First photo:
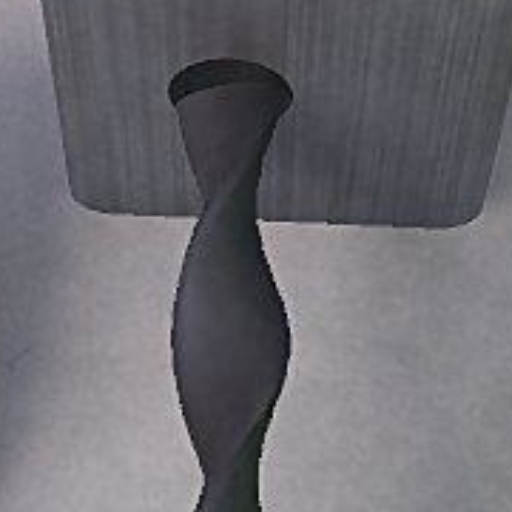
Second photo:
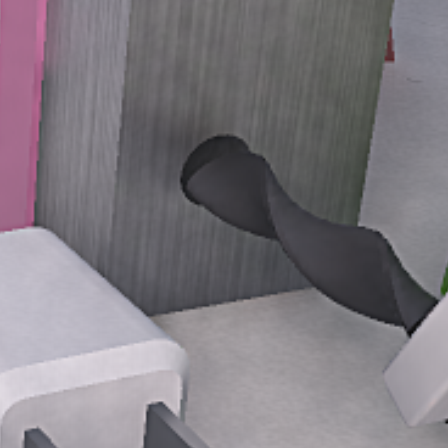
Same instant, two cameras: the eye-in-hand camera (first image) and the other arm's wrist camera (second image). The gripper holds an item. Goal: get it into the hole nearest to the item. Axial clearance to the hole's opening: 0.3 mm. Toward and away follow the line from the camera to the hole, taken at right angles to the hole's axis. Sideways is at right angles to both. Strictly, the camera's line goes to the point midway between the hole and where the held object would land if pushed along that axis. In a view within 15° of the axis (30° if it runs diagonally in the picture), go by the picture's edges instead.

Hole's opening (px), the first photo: x=230, y=94
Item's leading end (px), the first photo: x=231, y=99
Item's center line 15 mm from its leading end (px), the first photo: x=231, y=298
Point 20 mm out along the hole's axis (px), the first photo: x=215, y=362
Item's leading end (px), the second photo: x=218, y=172
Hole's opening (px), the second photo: x=216, y=170
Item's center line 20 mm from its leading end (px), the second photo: x=329, y=248
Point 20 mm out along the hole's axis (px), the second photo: x=318, y=248
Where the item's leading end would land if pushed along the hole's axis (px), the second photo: x=216, y=170
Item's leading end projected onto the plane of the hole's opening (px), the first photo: x=231, y=94
